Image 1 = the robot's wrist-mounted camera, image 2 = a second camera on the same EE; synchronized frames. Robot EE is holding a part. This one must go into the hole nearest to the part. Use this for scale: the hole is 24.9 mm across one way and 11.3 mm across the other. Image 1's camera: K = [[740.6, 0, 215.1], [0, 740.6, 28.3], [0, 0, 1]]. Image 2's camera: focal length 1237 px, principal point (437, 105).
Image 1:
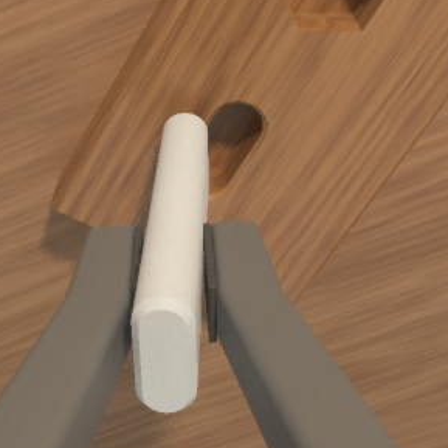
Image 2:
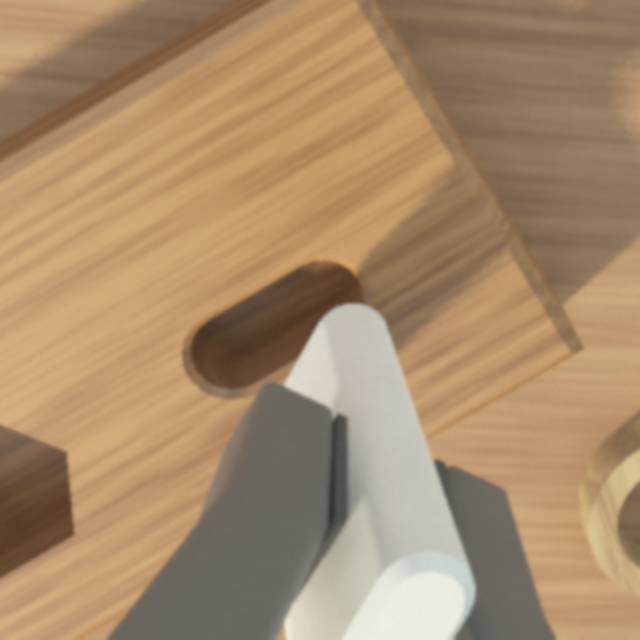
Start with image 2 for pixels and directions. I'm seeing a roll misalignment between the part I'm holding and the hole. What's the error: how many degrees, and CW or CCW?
30° CCW
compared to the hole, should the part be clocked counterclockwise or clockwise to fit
clockwise
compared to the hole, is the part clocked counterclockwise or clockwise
counterclockwise
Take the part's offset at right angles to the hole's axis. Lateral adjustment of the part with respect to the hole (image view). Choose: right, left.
Left
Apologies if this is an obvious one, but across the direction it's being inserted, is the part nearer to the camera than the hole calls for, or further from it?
further
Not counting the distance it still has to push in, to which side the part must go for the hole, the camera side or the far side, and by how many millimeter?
To the camera side, 5.2 mm.
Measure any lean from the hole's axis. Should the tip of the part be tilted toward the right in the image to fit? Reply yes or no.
yes
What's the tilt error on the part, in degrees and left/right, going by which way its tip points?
4° left
